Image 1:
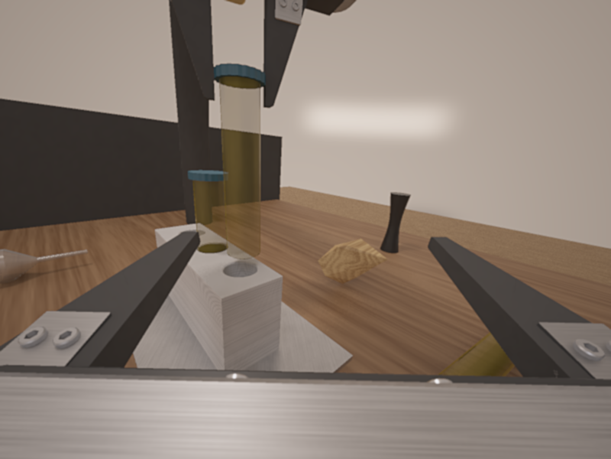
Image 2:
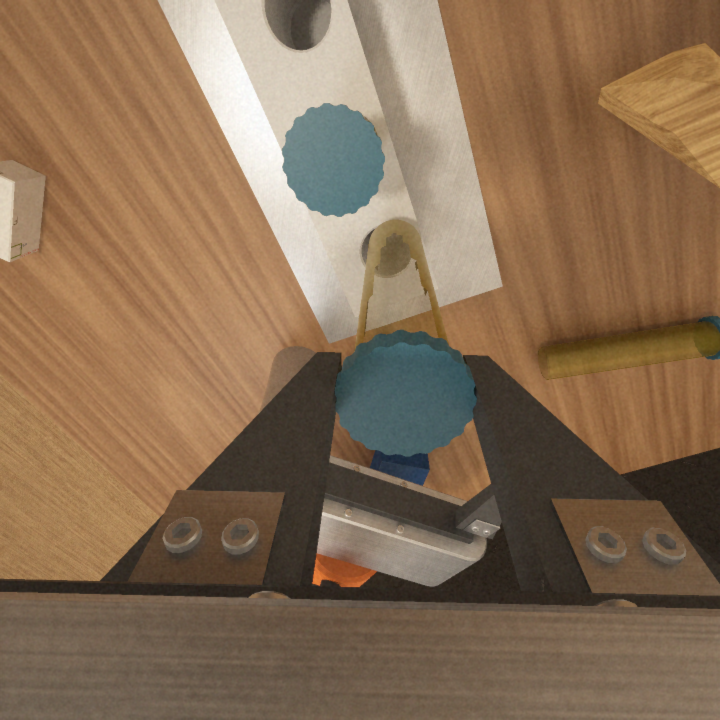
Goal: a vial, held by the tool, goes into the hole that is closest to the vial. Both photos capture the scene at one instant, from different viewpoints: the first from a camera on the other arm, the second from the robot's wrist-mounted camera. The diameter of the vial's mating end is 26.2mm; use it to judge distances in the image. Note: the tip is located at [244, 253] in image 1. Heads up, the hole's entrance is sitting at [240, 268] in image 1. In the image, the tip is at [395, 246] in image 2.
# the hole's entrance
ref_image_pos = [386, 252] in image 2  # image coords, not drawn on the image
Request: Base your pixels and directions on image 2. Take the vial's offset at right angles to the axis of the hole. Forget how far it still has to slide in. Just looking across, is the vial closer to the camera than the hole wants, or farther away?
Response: closer
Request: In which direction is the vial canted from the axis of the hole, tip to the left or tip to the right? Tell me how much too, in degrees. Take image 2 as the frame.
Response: right, 1°
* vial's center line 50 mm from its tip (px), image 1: [242, 191]
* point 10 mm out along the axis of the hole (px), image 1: [240, 257]
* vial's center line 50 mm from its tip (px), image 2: [397, 282]
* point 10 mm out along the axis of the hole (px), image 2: [387, 257]
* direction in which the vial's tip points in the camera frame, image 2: [0.03, -0.52, 0.86]
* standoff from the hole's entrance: 10 mm
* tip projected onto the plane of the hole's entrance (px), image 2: [394, 240]
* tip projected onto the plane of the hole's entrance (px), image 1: [244, 264]
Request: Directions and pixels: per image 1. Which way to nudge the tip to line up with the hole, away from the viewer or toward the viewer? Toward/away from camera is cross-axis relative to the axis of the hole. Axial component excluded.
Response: toward
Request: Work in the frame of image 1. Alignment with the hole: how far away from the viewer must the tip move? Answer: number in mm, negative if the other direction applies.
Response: -7
